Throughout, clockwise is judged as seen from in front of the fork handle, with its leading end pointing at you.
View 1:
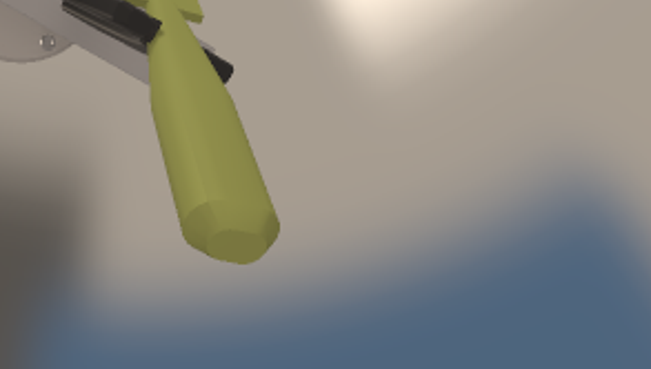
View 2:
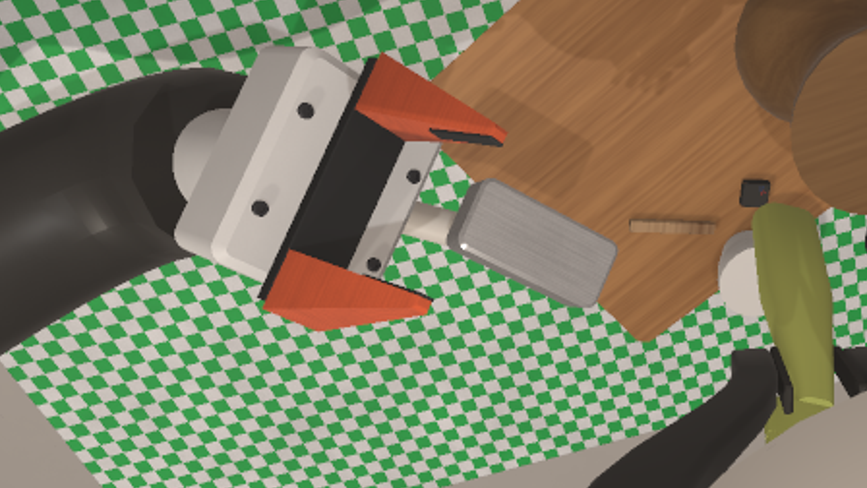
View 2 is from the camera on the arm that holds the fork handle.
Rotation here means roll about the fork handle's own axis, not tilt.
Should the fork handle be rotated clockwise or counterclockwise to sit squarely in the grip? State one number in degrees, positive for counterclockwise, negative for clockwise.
-16
